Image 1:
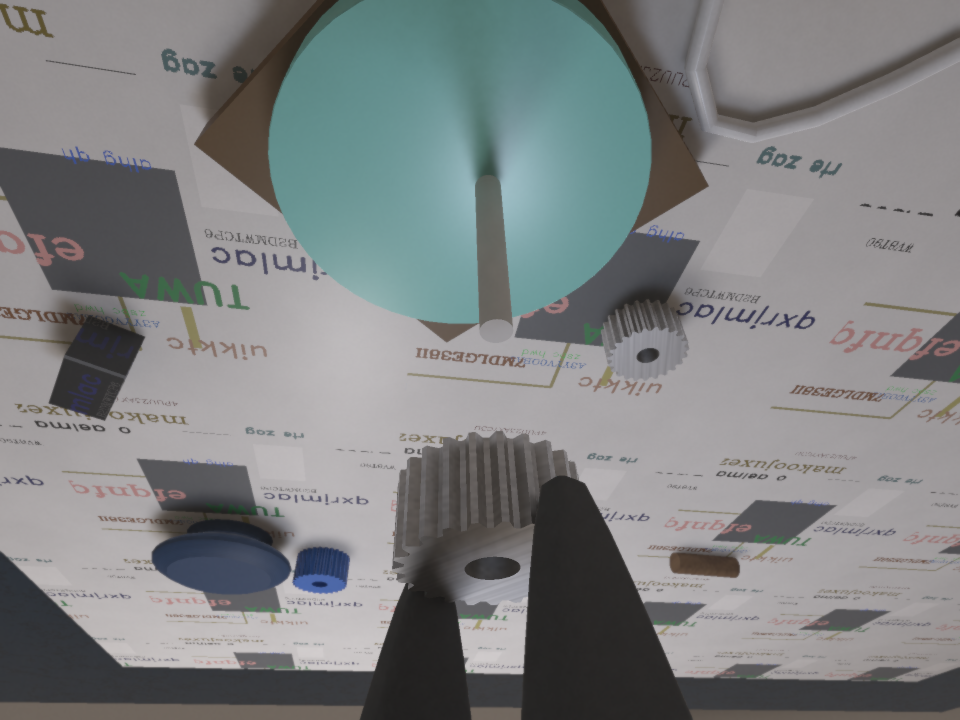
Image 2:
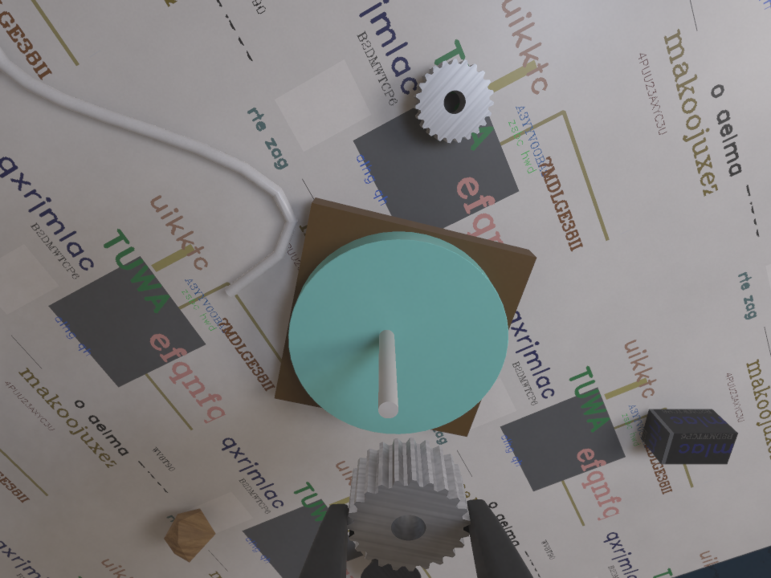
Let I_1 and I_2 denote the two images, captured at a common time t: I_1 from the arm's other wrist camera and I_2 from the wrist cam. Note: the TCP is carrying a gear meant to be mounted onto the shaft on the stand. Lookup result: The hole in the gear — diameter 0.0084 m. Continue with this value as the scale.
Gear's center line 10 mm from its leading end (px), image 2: (407, 512)
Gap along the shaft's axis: 31.5 mm
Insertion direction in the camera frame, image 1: [-0.02, -0.75, 0.66]
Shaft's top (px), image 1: (496, 331)
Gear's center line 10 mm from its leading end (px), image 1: (491, 540)
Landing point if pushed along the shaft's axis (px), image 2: (401, 409)
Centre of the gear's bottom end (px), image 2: (406, 482)
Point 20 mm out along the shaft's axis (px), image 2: (389, 452)
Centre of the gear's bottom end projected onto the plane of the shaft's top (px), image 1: (483, 344)
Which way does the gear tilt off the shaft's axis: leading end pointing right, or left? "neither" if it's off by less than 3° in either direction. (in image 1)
neither
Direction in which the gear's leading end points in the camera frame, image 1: [-0.03, -0.74, 0.68]
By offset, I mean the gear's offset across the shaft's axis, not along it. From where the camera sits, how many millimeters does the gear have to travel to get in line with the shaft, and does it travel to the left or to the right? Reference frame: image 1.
2.8 mm, to the right
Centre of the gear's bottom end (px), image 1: (488, 483)
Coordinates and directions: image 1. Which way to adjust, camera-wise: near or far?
Near.
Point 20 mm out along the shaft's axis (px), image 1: (501, 413)
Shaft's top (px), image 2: (388, 410)
